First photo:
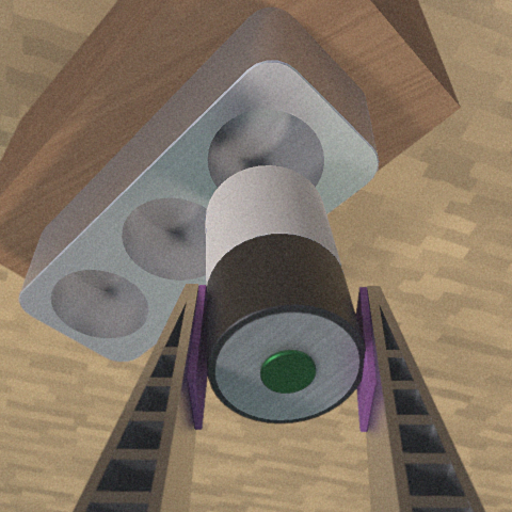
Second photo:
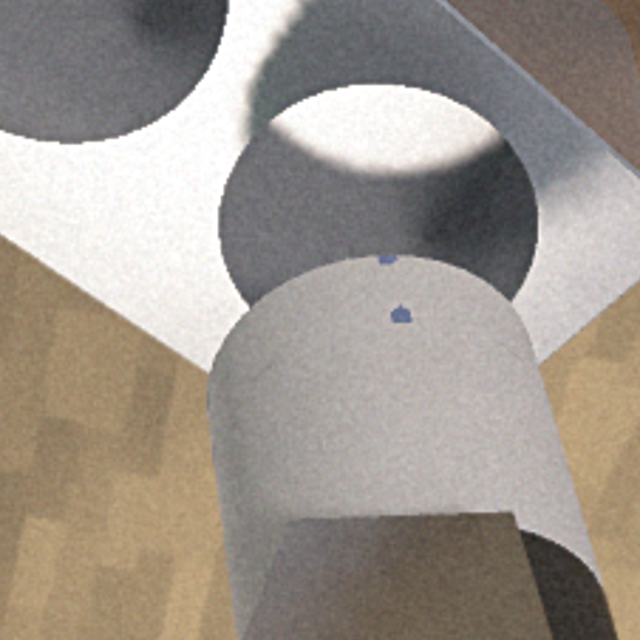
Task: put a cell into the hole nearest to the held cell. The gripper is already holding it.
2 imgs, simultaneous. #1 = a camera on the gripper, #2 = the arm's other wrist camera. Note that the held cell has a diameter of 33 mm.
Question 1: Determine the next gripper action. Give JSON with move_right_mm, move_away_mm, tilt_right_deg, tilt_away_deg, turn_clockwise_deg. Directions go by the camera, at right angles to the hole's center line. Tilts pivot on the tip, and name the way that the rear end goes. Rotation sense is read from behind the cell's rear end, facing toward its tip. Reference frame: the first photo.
{"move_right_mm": 0.1, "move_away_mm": -1.0, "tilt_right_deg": -4, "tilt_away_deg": 8, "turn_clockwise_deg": 0}
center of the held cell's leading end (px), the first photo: (265, 220)
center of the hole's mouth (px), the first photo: (266, 163)
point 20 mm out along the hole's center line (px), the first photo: (266, 202)
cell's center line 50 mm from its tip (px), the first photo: (282, 336)
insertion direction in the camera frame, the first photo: [-0.01, -0.73, 0.68]
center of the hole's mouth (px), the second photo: (378, 234)
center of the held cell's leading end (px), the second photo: (371, 388)
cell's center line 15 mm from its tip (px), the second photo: (393, 495)
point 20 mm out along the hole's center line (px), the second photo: (380, 346)
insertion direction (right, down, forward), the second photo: [-0.02, -0.76, 0.64]
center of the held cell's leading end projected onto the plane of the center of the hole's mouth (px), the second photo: (369, 233)
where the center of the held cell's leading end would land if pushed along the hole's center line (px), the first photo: (265, 166)
